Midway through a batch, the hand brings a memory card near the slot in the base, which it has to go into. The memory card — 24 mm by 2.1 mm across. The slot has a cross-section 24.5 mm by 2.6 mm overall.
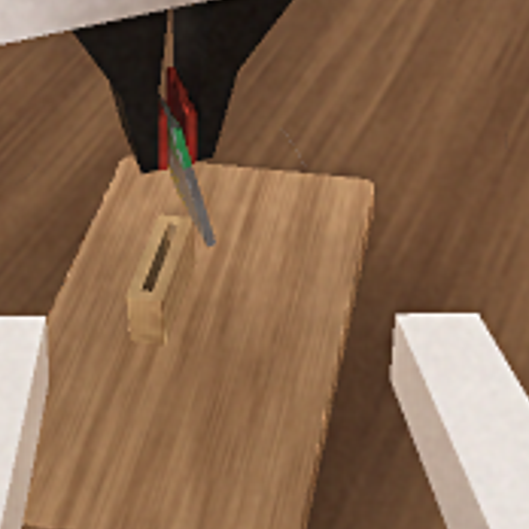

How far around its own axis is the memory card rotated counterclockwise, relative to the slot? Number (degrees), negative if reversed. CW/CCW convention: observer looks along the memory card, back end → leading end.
31
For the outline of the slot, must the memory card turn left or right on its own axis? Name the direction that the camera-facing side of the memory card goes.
left
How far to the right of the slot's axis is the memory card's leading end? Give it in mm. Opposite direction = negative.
9.0
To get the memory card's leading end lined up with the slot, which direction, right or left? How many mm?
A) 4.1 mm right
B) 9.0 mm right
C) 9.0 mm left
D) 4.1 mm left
C
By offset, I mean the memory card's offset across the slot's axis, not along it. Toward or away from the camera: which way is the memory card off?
Away from the camera
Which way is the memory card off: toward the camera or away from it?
Away from the camera, 1.9 mm.
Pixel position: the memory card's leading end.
[196, 217]
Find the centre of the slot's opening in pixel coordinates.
[160, 256]
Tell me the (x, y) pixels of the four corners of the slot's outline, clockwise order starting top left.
[168, 223], [178, 224], [152, 291], [141, 290]
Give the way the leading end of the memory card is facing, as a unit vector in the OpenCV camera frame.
[0.26, 0.71, 0.66]
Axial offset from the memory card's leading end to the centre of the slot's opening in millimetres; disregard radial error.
9.2 mm
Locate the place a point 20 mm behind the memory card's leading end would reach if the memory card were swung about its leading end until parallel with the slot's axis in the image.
[192, 146]
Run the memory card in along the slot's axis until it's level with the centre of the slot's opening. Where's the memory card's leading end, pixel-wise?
[198, 248]
